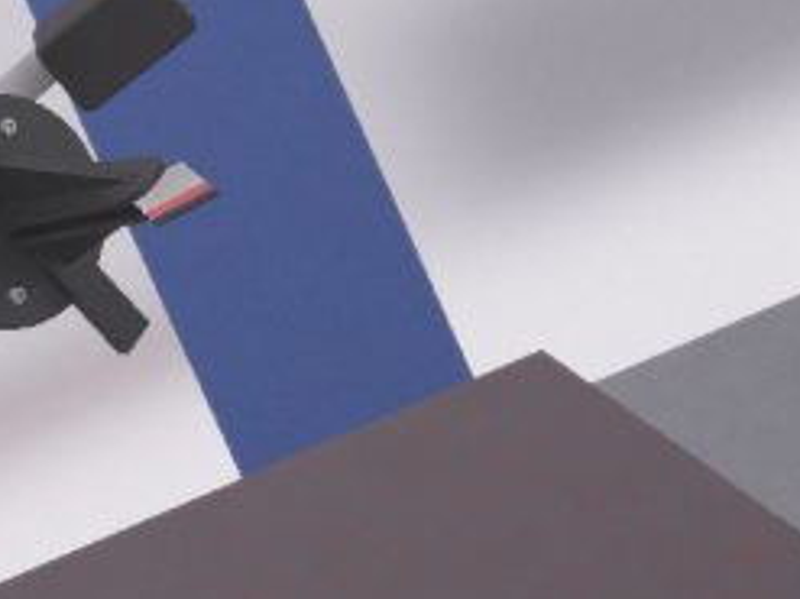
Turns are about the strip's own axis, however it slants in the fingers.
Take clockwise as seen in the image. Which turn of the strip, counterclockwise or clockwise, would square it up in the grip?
Counterclockwise
